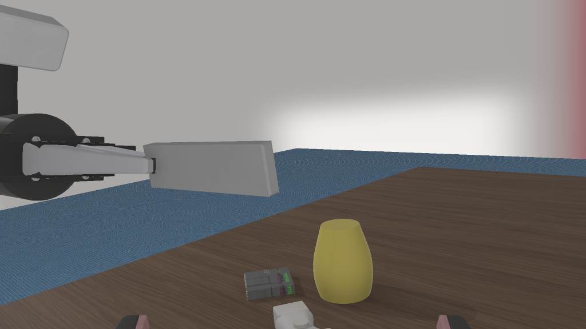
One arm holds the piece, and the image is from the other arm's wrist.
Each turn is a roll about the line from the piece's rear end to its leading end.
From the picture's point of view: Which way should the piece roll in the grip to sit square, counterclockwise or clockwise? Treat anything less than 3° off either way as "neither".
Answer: clockwise
